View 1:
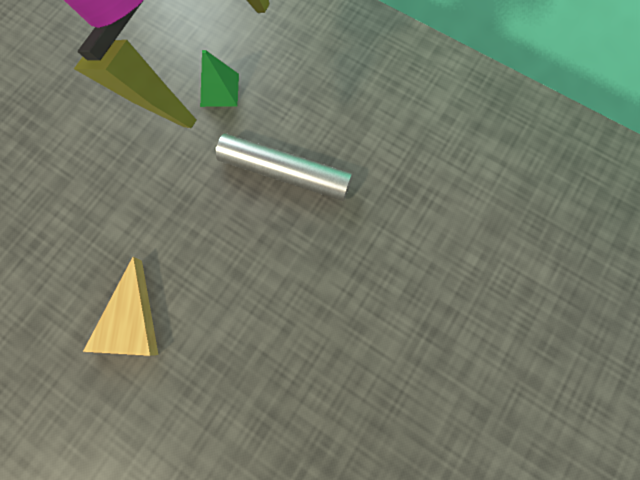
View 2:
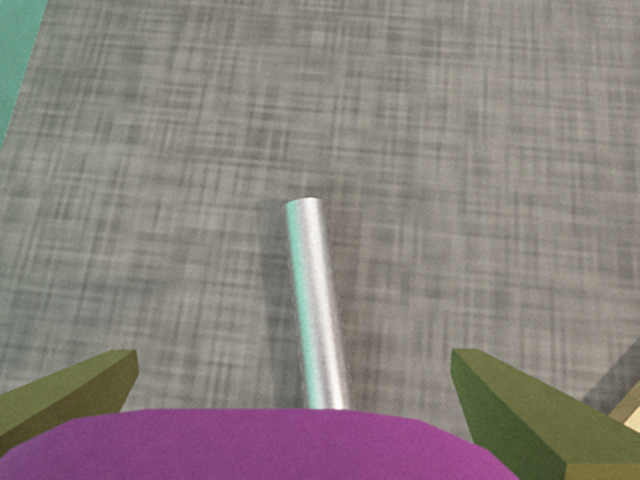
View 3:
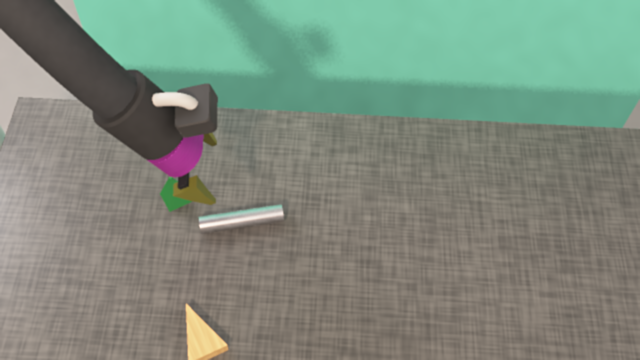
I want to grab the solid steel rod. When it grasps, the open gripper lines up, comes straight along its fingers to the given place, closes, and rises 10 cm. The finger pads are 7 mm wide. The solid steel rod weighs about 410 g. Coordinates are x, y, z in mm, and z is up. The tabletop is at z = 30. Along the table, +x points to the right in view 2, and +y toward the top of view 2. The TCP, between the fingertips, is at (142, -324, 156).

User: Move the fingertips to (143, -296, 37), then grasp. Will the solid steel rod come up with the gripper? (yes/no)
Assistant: yes

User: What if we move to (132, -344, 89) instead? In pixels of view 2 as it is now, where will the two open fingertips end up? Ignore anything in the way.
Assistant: (176, 417) and (385, 417)

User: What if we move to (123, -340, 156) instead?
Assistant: (56, 428) and (378, 429)

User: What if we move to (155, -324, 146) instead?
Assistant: (197, 361) and (488, 360)

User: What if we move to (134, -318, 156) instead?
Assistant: (109, 339) and (417, 338)

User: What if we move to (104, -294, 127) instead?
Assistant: (70, 272) and (308, 271)

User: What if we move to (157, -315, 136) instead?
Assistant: (214, 332) and (479, 331)
